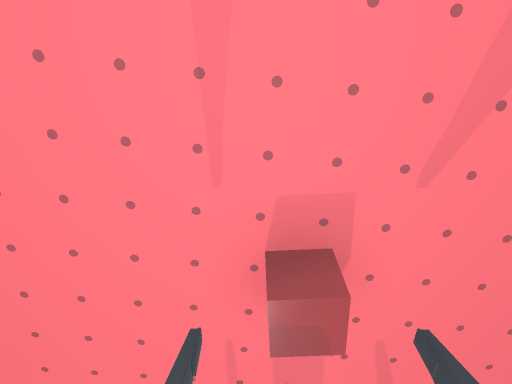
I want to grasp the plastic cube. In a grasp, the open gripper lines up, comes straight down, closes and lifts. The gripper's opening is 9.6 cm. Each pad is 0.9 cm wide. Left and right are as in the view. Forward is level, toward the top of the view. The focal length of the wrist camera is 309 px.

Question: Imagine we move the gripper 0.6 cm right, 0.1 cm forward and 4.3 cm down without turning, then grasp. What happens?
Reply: It's held firmly, and lifts cleanly.
